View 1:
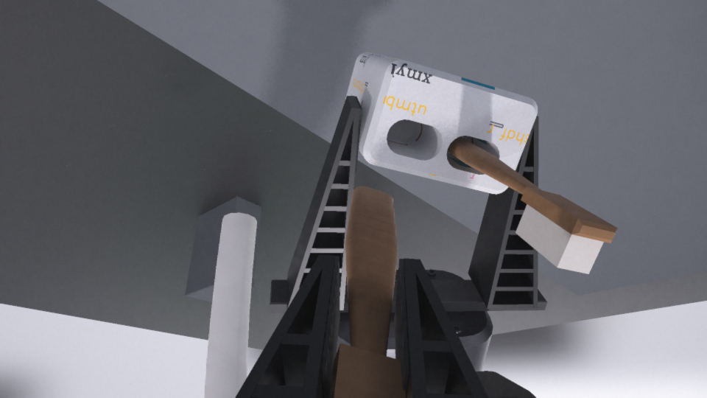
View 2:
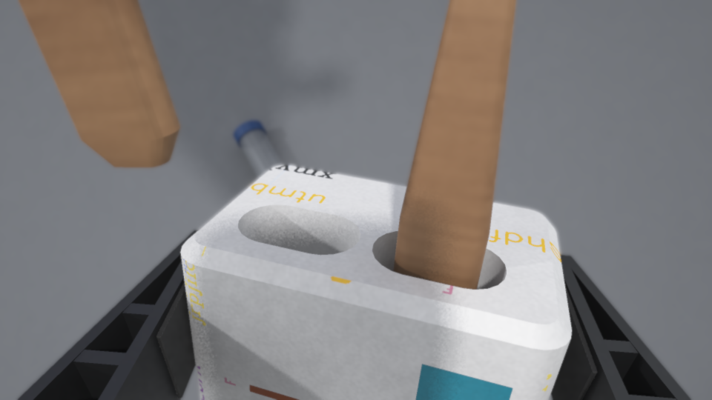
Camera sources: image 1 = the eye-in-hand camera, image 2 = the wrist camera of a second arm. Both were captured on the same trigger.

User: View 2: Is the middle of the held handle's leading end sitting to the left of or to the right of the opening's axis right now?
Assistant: Left
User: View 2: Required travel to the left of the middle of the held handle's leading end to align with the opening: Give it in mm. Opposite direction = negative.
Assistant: -21.5
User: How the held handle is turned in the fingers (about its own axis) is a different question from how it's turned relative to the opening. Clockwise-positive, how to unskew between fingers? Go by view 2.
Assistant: -16°
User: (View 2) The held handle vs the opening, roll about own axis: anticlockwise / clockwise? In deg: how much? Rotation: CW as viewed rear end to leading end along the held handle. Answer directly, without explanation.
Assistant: Clockwise, 1 degree
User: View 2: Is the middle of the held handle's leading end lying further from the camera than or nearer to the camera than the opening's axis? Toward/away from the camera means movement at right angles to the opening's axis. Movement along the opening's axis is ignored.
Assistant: Nearer
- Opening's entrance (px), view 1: [414, 140]
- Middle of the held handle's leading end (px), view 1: [373, 193]
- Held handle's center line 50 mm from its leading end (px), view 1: [371, 266]
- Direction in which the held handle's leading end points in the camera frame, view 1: [0.05, -0.35, 0.94]
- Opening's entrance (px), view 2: [299, 227]
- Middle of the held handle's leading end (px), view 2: [141, 161]
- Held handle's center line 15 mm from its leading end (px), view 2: [94, 41]
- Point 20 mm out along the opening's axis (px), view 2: [300, 114]
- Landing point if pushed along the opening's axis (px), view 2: [159, 269]
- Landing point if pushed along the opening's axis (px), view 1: [364, 178]
